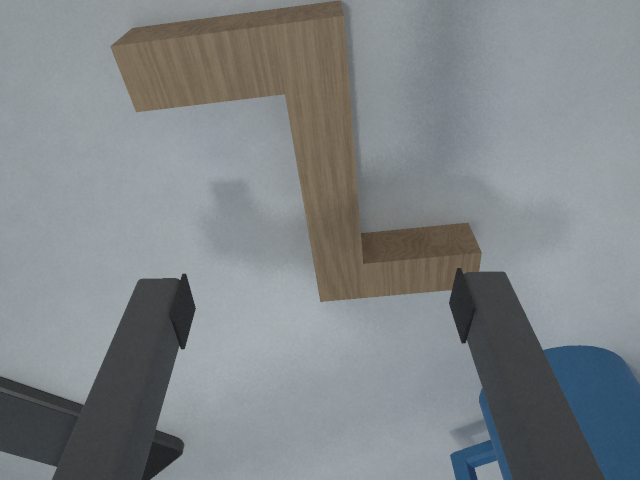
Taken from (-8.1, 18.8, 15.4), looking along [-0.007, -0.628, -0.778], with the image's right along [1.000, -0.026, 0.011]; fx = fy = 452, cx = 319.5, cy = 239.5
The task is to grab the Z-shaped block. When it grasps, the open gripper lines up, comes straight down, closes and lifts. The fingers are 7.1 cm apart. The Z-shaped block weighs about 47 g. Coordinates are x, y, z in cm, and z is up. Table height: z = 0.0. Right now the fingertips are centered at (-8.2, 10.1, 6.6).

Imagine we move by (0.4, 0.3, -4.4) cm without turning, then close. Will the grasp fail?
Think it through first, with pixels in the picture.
Open fingertips: (226, 193) and (434, 189)
Their height above the table: 2.3 cm
Way in: clear.
Between the pads: nothing. They close 0.3 cm short of it.
Answer: Yes.

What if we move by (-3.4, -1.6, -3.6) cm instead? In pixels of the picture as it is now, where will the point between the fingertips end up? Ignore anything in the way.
(226, 250)

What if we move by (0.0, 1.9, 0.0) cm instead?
(320, 232)

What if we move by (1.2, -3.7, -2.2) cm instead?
(355, 318)

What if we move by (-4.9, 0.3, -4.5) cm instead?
(177, 193)
